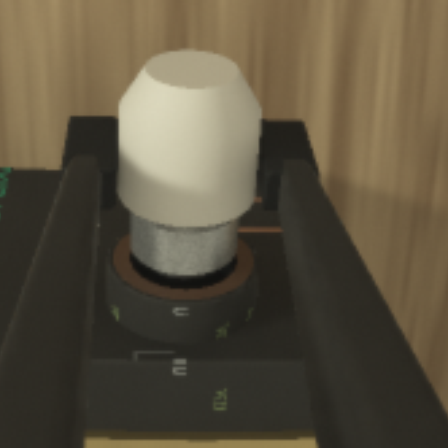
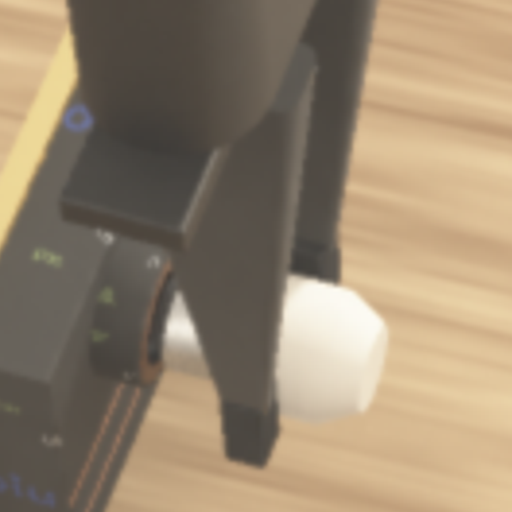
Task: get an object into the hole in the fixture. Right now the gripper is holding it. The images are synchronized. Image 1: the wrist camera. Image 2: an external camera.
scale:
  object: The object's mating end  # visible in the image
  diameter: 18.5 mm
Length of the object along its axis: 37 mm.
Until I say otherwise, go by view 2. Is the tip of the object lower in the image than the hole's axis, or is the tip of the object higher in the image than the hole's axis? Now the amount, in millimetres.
0 mm
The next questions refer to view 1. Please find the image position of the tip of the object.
[183, 257]
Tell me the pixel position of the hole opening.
[183, 258]
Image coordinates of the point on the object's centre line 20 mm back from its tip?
[187, 159]
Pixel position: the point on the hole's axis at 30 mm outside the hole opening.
[190, 107]
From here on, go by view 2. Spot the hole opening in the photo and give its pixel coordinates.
[166, 312]
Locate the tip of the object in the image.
[167, 312]
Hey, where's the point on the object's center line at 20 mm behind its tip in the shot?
[278, 343]
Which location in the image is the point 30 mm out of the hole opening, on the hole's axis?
[334, 358]
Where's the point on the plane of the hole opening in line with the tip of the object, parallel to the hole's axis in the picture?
[166, 312]
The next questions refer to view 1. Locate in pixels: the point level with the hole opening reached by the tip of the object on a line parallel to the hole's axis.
[183, 258]
